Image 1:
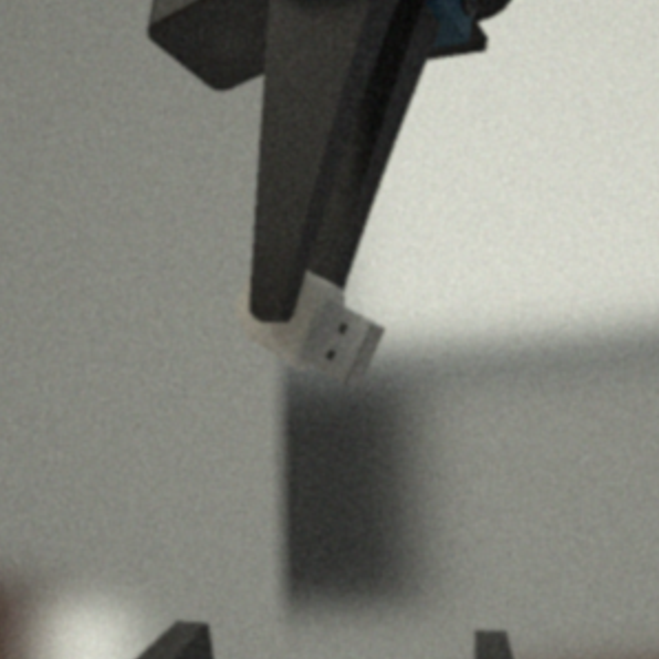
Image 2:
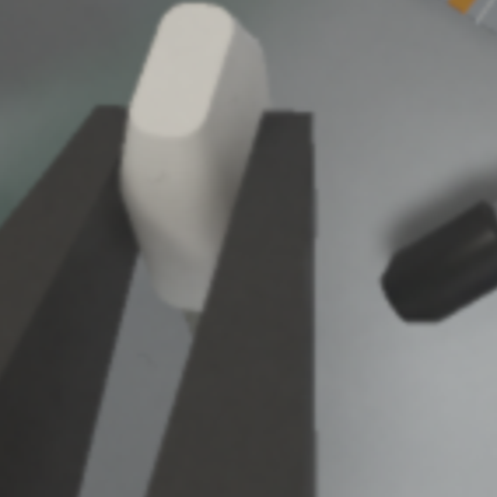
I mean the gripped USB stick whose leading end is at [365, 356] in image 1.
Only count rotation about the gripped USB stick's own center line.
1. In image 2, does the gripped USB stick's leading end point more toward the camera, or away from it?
Away

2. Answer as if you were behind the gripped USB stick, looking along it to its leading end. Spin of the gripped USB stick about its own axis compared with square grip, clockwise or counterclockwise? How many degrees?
Clockwise, 8.7 deg

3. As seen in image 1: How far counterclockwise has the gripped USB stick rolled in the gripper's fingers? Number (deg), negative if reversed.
8.7
